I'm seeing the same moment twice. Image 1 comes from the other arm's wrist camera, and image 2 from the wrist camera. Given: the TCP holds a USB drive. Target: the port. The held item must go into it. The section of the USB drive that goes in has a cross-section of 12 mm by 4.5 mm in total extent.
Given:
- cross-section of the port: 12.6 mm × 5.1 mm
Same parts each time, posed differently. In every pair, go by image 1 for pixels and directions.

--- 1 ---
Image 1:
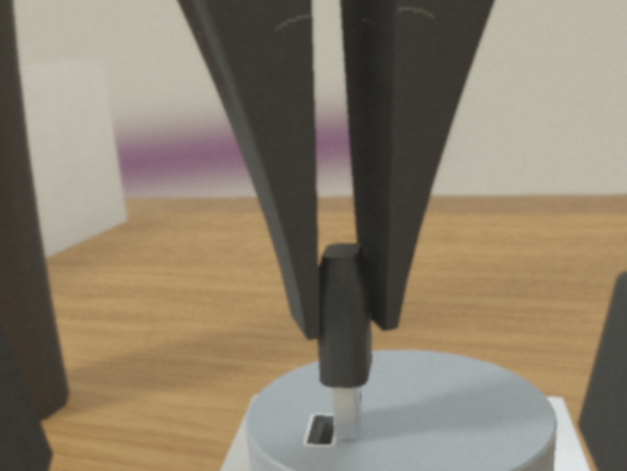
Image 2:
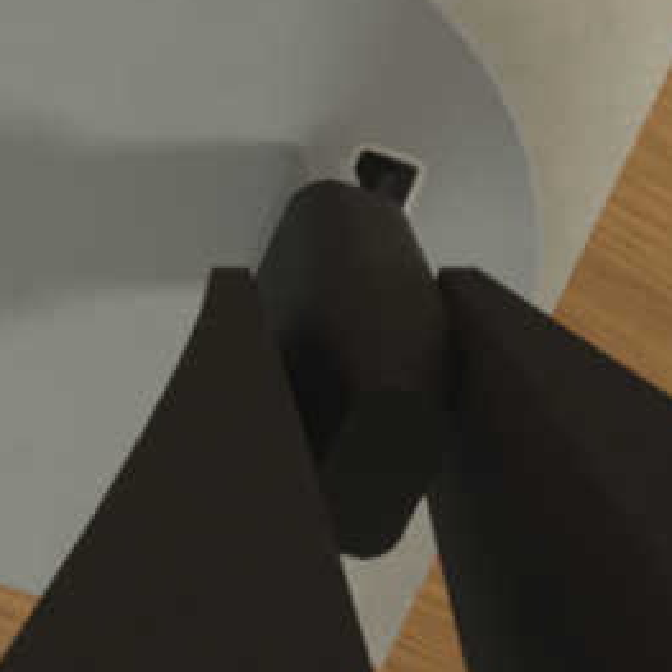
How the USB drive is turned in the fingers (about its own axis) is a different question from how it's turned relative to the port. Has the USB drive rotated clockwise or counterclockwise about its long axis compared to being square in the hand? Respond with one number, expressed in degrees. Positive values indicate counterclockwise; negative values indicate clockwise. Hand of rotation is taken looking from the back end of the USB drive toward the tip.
-20.4

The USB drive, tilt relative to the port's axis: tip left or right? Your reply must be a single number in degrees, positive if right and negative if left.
-0.3

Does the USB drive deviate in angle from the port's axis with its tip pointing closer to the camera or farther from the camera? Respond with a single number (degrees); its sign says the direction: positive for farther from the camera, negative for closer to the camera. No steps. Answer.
-2.2
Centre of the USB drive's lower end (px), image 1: (349, 426)
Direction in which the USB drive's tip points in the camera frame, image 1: [0.09, 0.94, 0.33]
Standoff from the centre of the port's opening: 0 mm

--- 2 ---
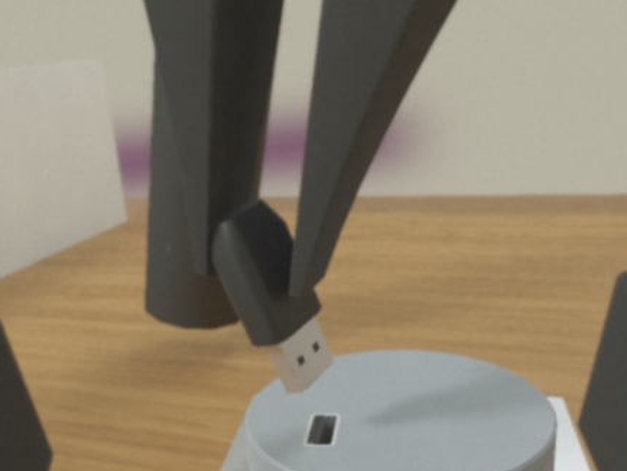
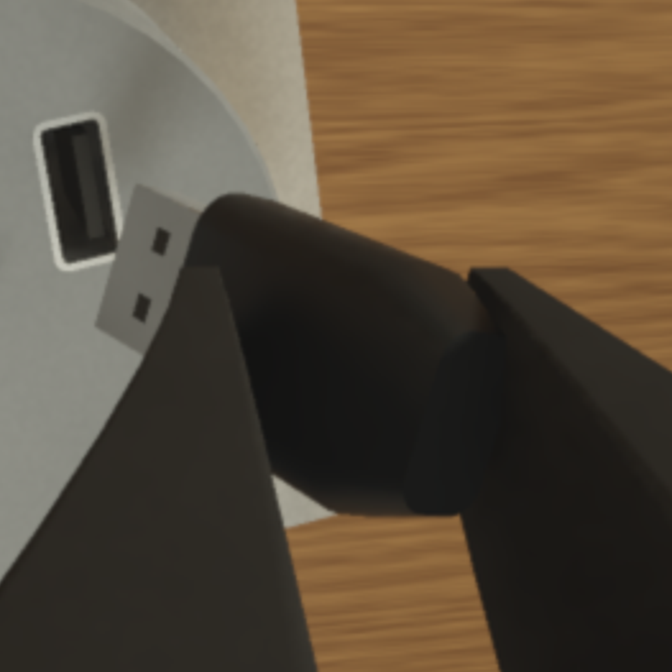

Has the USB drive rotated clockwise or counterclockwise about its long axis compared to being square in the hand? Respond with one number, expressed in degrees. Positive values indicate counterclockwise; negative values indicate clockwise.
-18.4

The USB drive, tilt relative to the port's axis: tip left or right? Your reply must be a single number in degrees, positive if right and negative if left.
18.7

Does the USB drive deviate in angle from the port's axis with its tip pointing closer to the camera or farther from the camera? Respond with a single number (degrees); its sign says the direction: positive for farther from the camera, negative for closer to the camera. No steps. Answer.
-1.3

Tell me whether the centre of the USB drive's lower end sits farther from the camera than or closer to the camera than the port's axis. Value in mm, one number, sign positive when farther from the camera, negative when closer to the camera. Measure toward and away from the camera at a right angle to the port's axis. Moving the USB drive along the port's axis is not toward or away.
3
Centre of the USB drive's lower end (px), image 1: (311, 378)
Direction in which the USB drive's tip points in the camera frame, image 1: [0.41, 0.86, 0.30]
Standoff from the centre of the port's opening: 11 mm

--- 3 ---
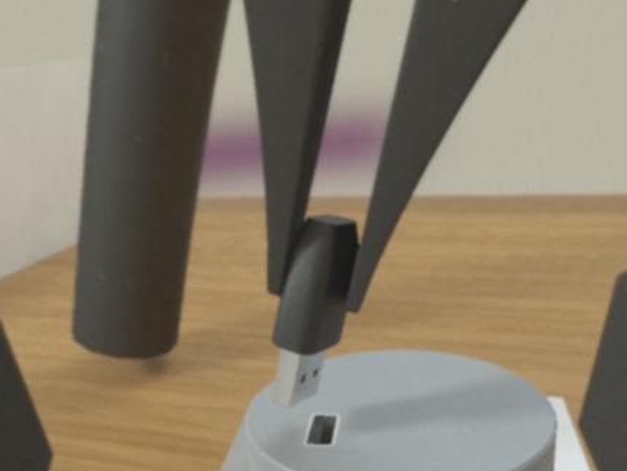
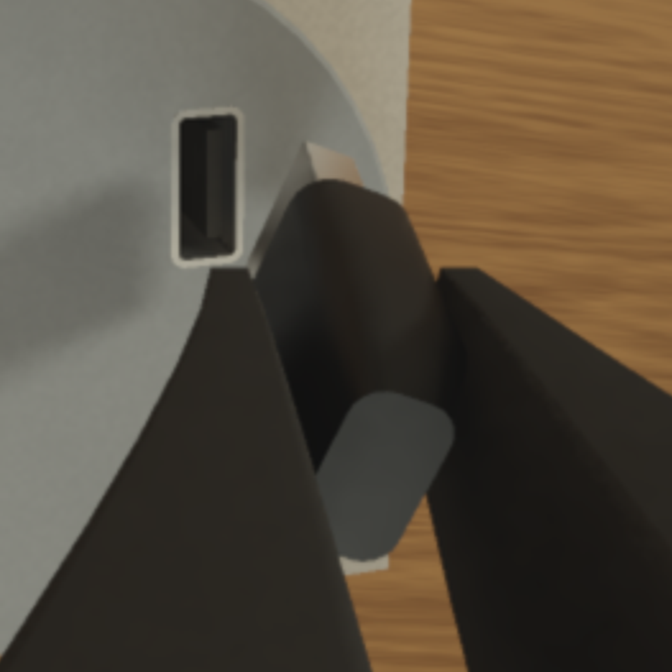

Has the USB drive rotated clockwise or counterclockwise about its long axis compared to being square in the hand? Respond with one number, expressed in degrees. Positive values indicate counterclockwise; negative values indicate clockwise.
-21.0

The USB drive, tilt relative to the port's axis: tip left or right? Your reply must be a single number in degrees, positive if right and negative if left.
-15.2

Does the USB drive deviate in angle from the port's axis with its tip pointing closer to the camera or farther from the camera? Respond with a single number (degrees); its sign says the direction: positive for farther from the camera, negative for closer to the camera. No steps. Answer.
-3.5

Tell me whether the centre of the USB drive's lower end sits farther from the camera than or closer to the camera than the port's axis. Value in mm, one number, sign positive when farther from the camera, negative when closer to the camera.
1
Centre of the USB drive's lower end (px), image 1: (294, 397)
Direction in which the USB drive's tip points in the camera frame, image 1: [-0.17, 0.93, 0.32]
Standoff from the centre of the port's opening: 7 mm
